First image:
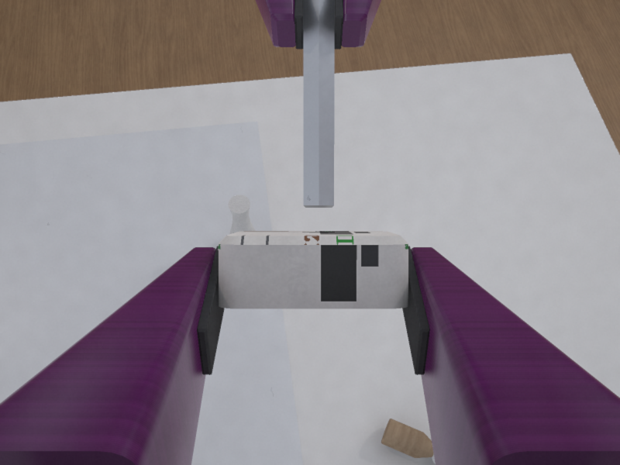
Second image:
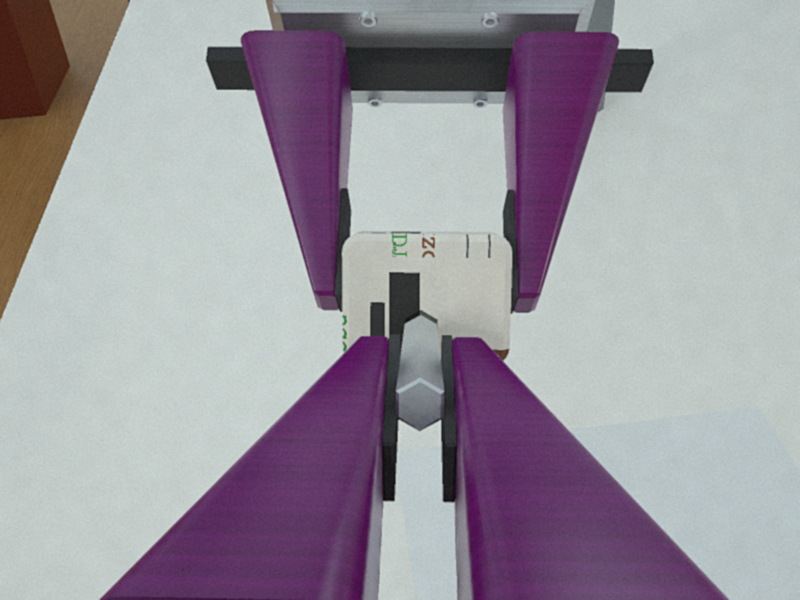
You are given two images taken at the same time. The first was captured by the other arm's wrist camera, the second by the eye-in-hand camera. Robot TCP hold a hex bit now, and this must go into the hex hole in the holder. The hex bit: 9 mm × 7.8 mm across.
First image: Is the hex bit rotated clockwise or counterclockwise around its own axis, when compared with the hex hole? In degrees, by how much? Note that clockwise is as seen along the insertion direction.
0°
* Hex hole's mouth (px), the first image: (318, 232)
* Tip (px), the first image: (318, 207)
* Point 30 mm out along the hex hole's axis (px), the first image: (318, 115)
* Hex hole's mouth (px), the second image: (420, 328)
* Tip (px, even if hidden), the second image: (420, 332)
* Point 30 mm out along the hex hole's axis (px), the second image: (420, 351)
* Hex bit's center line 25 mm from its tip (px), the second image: (420, 352)
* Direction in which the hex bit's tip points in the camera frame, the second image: [0.02, -0.13, 0.99]
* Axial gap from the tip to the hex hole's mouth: 6.3 mm
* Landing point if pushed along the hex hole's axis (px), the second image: (420, 328)
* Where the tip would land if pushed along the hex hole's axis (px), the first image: (318, 232)
